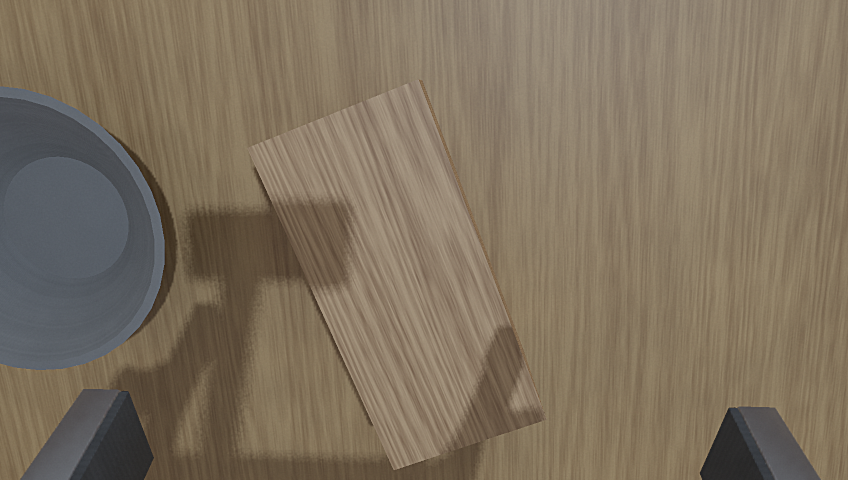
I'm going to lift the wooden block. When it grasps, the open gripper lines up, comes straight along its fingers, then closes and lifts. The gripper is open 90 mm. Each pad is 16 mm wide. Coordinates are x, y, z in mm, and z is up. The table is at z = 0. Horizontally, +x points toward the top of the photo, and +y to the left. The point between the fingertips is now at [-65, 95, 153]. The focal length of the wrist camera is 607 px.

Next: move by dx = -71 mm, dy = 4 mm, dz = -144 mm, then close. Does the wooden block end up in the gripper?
No.

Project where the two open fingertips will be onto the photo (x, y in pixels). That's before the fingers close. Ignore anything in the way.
[312, 389] and [528, 395]

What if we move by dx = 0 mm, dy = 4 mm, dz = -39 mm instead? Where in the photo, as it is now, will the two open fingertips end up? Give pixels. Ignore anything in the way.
[208, 328] and [615, 338]

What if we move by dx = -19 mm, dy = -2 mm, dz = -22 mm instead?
[215, 452] and [664, 465]

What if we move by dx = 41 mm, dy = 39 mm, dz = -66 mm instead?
[93, 131] and [455, 139]

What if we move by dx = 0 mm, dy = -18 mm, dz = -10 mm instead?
[270, 395] and [791, 409]

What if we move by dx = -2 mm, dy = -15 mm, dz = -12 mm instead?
[258, 397] and [765, 410]

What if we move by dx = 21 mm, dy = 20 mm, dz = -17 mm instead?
[62, 263] and [569, 276]

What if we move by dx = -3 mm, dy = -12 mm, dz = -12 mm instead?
[244, 402] and [750, 416]
